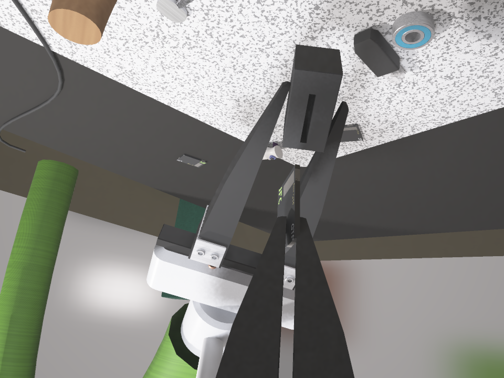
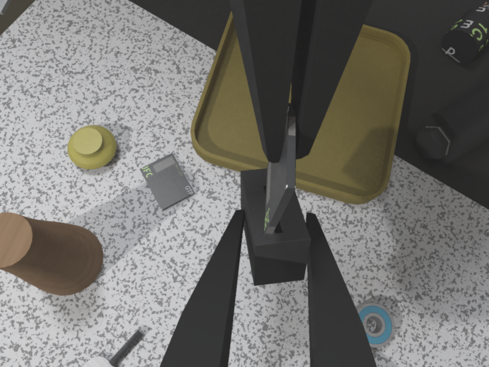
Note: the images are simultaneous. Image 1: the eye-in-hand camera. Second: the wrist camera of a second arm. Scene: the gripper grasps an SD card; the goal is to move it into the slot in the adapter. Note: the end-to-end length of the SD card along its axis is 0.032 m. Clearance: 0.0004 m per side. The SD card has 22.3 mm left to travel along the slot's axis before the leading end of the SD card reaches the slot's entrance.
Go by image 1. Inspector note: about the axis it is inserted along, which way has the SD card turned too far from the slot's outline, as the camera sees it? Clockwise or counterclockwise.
clockwise

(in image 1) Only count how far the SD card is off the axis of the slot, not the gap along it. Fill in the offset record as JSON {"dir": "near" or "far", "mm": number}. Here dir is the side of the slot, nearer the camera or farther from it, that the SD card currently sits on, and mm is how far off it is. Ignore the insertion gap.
{"dir": "far", "mm": 15.9}

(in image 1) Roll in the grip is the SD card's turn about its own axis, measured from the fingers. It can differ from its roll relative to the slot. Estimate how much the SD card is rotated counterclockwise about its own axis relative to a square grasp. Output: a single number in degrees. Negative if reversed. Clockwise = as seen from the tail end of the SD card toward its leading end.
-17.4

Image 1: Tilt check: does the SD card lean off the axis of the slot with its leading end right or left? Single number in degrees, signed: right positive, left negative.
-1.5

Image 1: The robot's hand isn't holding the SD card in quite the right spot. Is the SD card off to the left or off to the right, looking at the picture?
It's off to the left.

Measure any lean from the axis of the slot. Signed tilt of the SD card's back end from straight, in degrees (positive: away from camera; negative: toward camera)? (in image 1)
+20.5°

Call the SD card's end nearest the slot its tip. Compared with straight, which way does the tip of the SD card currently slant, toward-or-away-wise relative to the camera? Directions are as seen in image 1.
Toward the camera
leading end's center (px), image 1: (288, 178)
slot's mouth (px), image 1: (307, 119)
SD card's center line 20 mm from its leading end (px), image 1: (287, 221)
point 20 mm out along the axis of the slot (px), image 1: (307, 145)
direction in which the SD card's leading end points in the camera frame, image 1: [0.06, -0.87, 0.48]
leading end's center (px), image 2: (269, 199)
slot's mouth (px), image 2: (272, 207)
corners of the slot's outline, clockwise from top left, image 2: (263, 185), (270, 184), (283, 232), (275, 233)
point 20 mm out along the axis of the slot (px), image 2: (275, 167)
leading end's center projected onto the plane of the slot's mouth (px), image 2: (266, 244)
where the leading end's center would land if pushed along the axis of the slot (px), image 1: (290, 148)
